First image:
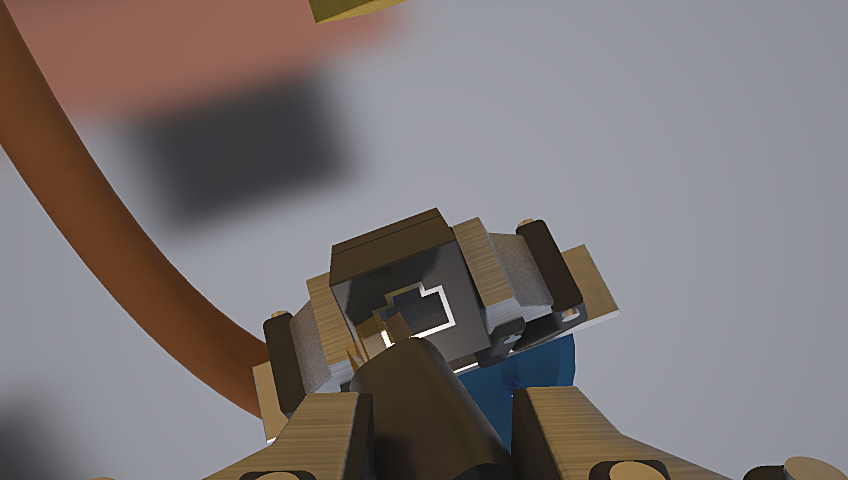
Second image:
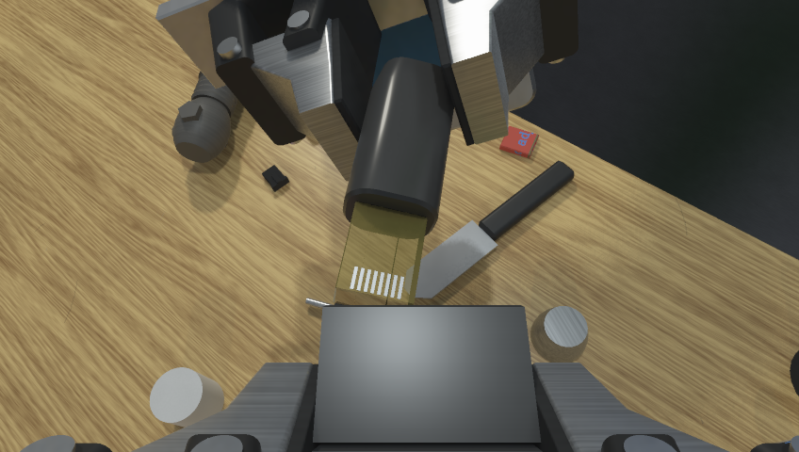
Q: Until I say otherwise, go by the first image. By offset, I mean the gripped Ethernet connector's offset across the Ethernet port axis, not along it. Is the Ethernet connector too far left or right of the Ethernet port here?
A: left
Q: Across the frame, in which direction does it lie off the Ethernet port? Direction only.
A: left
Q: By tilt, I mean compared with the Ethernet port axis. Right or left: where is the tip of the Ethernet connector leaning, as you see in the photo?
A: left
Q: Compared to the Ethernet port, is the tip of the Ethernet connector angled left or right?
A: Left.
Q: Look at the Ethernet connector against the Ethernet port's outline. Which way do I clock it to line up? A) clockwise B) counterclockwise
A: A
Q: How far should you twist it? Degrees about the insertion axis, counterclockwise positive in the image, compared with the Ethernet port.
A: -9.7
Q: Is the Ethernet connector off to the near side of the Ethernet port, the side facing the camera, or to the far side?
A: far
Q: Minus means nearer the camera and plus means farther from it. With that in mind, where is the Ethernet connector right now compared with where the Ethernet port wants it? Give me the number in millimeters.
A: +1 mm
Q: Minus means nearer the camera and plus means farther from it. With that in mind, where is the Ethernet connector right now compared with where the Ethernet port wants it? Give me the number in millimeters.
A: +1 mm
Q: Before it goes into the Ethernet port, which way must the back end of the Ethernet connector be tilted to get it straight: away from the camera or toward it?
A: The back end must be tilted 1.7° away from the camera.
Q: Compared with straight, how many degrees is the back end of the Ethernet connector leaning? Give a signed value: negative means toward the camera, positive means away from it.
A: -1.7°
